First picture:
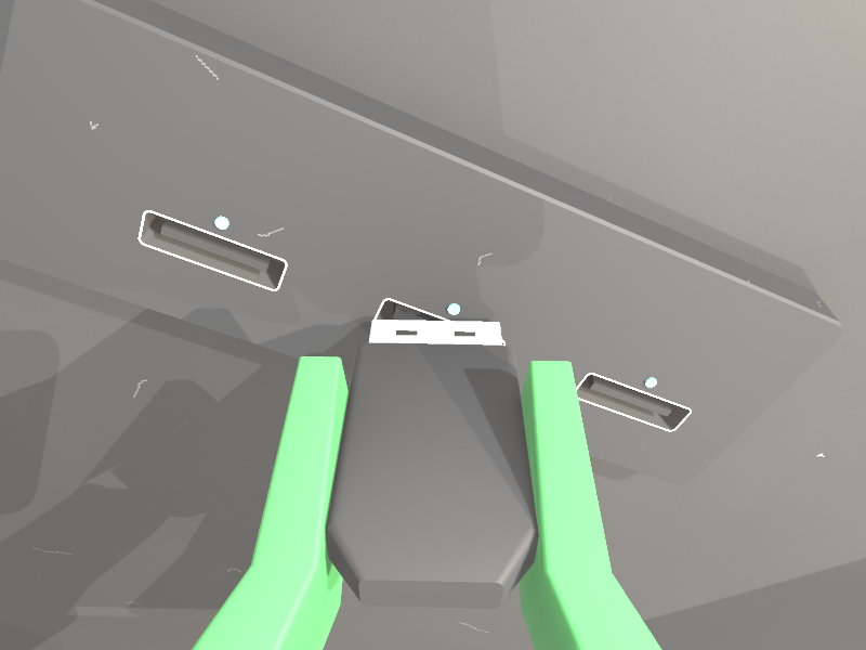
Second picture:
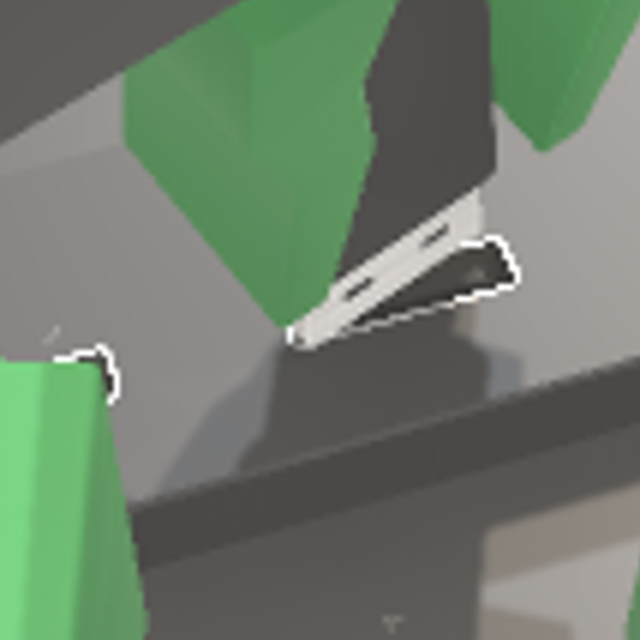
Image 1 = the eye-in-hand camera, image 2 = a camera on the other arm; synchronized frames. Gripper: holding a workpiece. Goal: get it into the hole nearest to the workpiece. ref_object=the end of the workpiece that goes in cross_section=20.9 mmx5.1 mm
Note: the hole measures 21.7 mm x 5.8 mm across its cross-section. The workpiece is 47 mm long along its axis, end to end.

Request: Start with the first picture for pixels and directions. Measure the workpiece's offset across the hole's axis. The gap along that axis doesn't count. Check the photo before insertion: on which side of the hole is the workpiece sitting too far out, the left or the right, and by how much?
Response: The left, 1 mm
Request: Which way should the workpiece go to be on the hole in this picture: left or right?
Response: right
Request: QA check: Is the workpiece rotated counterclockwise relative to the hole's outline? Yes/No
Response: Yes
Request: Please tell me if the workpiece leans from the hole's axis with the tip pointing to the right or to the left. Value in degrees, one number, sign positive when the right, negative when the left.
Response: 0
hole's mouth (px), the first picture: [439, 333]
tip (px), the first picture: [435, 332]
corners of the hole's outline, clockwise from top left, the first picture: [386, 298], [504, 342], [489, 366], [373, 324]
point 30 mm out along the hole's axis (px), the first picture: [438, 471]
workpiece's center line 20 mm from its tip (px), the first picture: [434, 417]
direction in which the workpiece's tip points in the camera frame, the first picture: [0.02, -0.60, 0.80]
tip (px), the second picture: [381, 275]
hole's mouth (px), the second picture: [398, 291]
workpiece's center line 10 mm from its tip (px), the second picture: [373, 200]
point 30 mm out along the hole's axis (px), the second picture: [374, 50]
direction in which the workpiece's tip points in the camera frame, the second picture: [0.07, 0.68, 0.73]
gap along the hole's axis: 2 mm
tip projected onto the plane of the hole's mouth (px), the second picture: [382, 286]
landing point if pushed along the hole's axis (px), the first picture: [435, 326]
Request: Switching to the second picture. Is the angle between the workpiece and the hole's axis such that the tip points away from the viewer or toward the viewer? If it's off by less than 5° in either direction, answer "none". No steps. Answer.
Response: none
